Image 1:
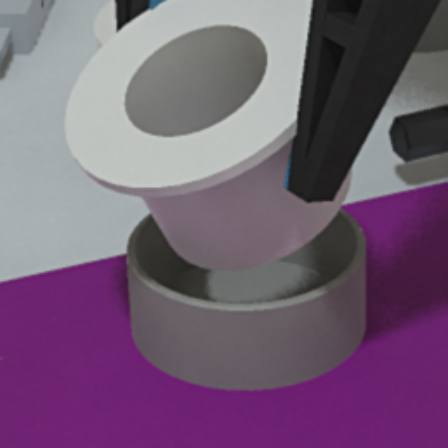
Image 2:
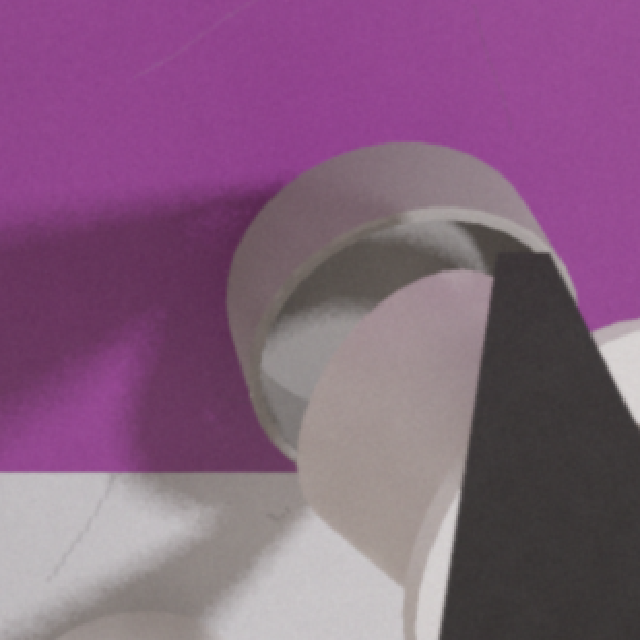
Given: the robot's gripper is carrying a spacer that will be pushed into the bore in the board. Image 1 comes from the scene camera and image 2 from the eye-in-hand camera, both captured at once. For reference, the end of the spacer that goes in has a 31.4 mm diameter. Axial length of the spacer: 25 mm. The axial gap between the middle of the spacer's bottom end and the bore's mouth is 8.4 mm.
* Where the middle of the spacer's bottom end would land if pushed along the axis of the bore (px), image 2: x=399, y=360
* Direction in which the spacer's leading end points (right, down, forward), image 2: [-0.64, -0.43, 0.63]
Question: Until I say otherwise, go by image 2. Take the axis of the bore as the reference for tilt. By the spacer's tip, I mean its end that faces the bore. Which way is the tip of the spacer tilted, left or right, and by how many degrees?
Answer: Left, 24 degrees
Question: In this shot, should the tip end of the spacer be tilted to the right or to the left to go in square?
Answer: It should be tilted to the right.
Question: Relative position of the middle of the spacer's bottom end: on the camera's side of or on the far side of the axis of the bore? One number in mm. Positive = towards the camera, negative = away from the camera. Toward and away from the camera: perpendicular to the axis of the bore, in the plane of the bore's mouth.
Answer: 0.8
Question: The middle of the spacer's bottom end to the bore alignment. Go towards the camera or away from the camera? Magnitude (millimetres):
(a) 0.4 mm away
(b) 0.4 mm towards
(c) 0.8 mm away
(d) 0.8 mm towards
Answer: c
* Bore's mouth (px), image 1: x=245, y=242
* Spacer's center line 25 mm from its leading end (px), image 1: x=196, y=81
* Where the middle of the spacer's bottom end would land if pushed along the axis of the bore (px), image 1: x=257, y=238
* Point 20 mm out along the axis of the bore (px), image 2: x=470, y=473
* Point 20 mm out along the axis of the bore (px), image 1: x=242, y=130
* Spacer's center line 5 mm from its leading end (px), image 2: x=449, y=428
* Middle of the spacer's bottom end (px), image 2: x=418, y=406
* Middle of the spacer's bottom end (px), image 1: x=256, y=192
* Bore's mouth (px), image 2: x=418, y=358
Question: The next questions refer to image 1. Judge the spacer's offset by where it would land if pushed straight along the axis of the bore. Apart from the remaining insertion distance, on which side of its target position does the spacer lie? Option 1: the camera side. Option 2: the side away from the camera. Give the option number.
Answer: 2
